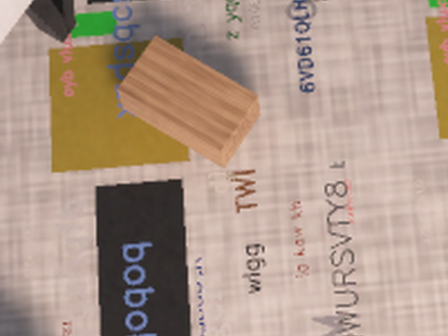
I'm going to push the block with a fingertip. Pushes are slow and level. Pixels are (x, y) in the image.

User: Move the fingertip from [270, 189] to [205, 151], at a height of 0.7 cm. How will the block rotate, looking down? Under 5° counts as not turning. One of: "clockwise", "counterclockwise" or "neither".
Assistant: clockwise
